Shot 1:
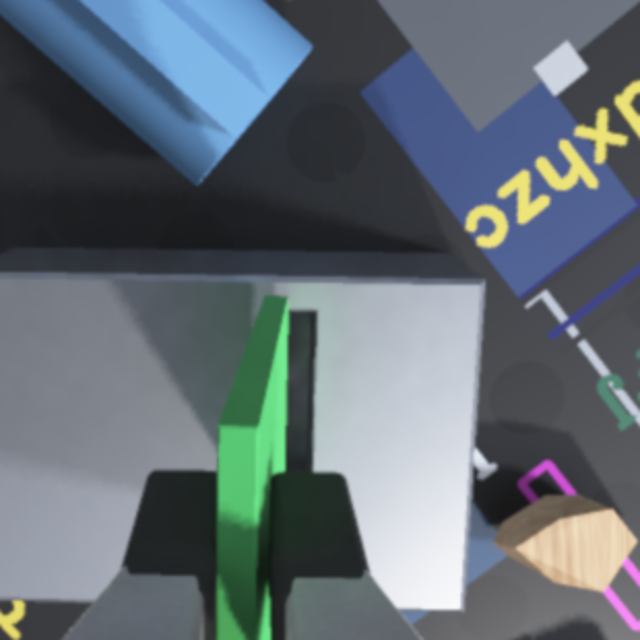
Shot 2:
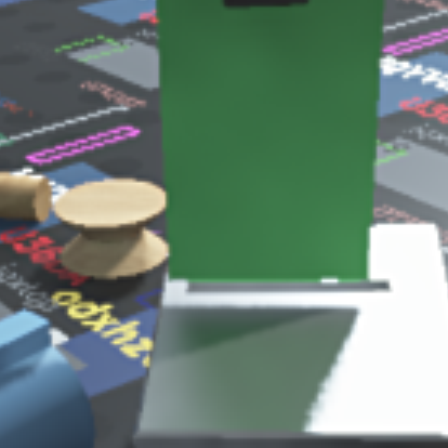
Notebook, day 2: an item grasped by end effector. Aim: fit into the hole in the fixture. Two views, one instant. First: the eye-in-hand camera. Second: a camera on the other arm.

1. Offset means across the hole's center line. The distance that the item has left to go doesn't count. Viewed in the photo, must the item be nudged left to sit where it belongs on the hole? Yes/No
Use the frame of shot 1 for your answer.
No

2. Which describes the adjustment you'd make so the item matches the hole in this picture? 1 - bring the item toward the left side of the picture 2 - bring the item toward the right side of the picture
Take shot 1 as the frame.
2

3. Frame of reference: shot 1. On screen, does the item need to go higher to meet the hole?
No

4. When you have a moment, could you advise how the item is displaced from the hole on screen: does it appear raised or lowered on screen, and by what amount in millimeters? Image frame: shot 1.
Raised, 3.9 mm

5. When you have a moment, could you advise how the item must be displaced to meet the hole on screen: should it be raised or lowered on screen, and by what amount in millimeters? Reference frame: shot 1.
Lowered, 3.9 mm

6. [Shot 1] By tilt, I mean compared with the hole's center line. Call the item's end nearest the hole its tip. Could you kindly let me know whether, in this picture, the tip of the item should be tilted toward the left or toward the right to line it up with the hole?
The tip should be tilted toward the left.

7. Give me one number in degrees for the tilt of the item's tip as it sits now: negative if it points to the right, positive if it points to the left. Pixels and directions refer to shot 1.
-2°

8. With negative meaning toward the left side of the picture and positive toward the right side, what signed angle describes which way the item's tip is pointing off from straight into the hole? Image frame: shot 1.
+2°
